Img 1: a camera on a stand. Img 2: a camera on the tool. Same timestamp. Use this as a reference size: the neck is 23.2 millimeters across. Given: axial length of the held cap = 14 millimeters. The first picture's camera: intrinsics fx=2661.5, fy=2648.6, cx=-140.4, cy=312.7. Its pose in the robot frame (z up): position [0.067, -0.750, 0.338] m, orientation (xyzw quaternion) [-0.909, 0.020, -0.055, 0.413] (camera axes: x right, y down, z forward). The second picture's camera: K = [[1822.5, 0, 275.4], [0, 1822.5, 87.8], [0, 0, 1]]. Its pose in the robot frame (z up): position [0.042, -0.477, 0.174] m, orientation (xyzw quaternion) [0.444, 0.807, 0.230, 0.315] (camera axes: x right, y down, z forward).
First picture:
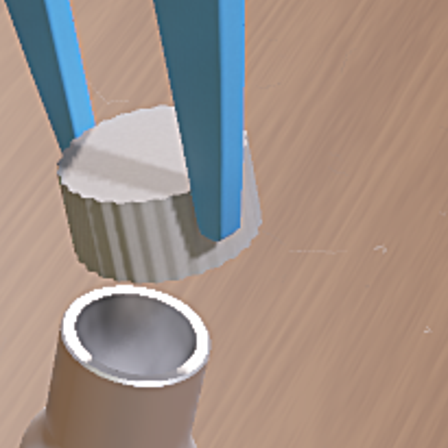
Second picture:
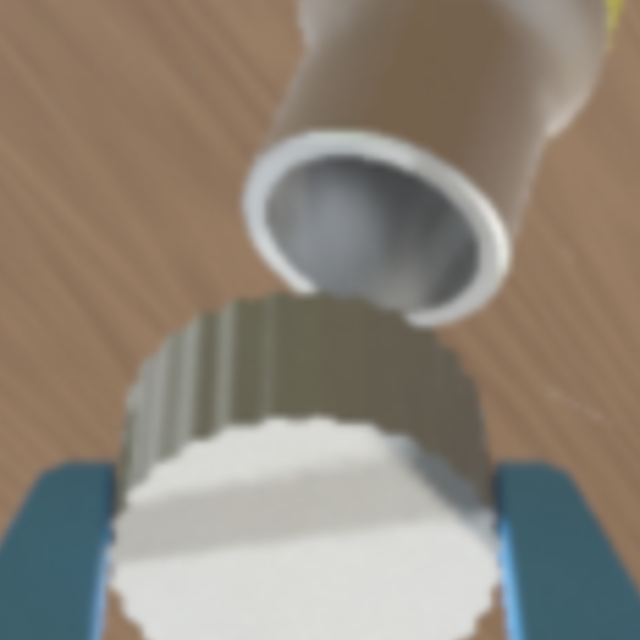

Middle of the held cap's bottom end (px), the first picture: [167, 232]
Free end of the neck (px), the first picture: [136, 333]
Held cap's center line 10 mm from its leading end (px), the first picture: [155, 174]
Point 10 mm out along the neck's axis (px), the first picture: [146, 283]
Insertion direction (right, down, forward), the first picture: [-0.08, 0.75, 0.65]
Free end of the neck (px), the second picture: [371, 237]
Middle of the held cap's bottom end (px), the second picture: [304, 431]
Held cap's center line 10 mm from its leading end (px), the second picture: [304, 525]
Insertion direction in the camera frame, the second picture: [0.30, -0.65, 0.70]
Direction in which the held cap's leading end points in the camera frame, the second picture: [0.01, -0.53, 0.85]
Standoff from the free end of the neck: 19.4 mm
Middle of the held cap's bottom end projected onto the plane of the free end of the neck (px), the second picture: [371, 254]
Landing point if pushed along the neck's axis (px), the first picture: [147, 329]
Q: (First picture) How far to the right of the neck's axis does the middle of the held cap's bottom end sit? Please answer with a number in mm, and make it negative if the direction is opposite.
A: 1.6
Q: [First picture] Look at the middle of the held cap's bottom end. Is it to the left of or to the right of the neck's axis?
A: Right
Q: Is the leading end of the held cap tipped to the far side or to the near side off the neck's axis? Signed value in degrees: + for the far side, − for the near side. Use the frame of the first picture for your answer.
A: -5
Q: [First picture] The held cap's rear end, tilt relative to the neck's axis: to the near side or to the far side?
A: Far side
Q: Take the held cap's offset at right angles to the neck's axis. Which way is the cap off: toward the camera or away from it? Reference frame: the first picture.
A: Away from the camera, 1.5 mm.
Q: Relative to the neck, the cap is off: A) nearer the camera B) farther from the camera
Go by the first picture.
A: B
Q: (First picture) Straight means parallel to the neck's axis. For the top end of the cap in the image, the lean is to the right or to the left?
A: left
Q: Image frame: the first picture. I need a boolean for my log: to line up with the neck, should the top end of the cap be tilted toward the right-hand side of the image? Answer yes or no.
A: yes
